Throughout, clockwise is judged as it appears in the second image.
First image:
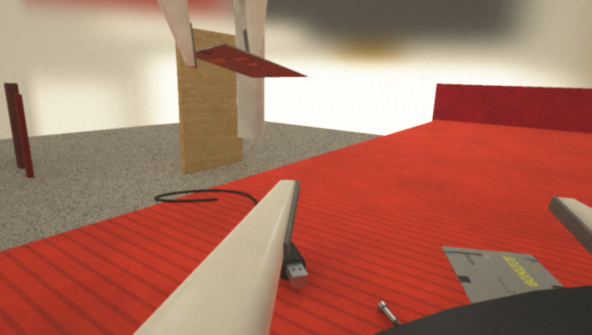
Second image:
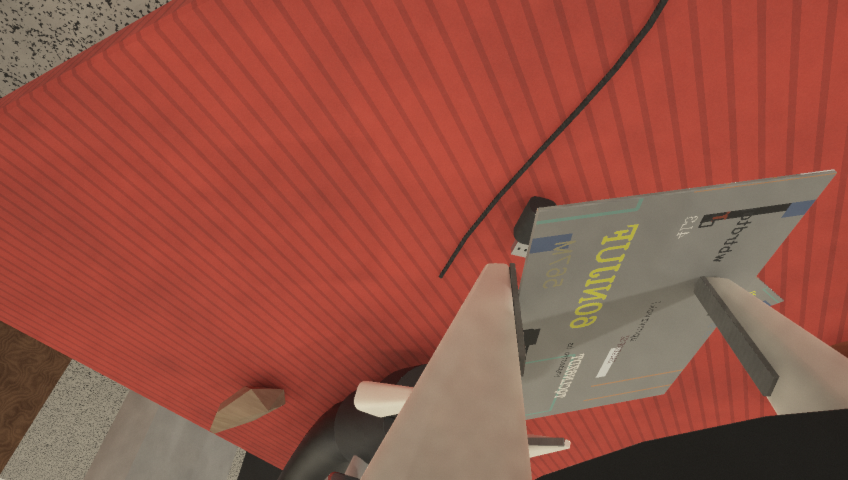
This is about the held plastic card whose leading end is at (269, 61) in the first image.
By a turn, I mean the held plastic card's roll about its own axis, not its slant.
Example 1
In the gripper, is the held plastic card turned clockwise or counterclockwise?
counterclockwise
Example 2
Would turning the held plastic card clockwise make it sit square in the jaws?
yes
